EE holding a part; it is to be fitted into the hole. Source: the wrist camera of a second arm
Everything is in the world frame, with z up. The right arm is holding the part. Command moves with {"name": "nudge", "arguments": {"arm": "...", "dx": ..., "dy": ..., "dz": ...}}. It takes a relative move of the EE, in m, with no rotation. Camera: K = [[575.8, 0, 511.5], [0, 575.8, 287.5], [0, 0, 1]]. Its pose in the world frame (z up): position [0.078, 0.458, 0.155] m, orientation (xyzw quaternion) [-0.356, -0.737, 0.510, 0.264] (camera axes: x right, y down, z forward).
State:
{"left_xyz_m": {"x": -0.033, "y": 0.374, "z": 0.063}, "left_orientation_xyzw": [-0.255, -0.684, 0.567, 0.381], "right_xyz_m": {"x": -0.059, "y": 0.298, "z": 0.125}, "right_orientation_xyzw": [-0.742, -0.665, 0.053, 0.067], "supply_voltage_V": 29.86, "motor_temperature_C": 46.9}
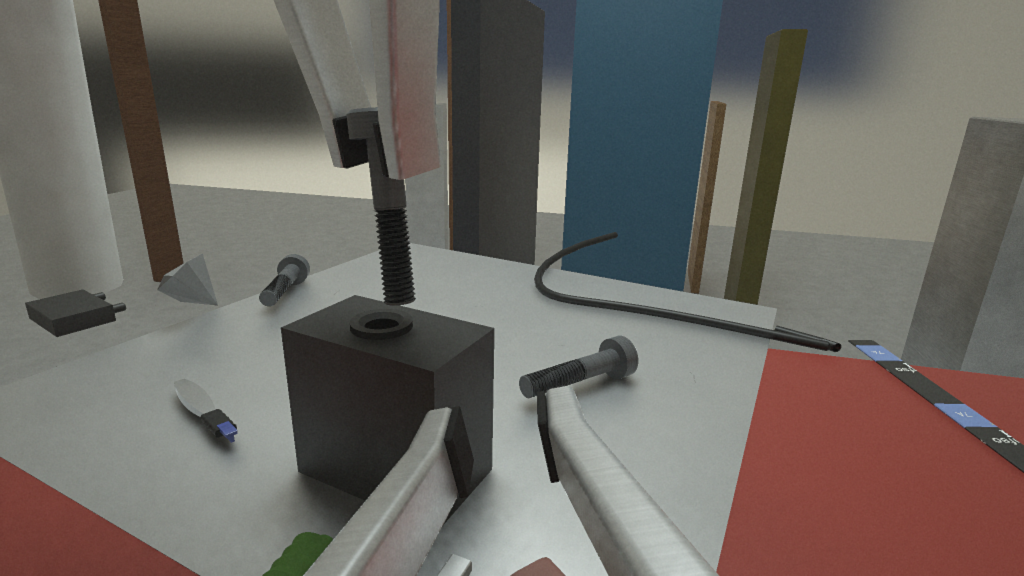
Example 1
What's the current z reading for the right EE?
0.125 m
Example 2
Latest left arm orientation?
[-0.255, -0.684, 0.567, 0.381]
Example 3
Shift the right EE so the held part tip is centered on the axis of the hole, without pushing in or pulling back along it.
{"name": "nudge", "arguments": {"arm": "right", "dx": 0.004, "dy": -0.007, "dz": 0.000}}
